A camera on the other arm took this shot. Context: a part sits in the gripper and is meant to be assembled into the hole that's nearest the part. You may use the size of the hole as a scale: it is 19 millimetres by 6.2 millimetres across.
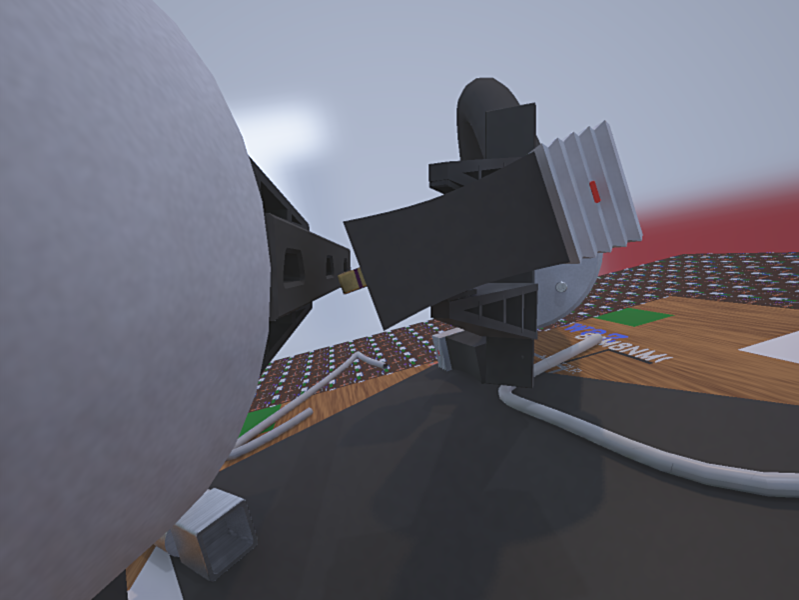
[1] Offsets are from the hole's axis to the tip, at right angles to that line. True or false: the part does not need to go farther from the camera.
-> True
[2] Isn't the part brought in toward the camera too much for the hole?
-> No
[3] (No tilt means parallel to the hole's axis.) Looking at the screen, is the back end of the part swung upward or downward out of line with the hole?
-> upward
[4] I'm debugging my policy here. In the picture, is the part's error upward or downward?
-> Downward
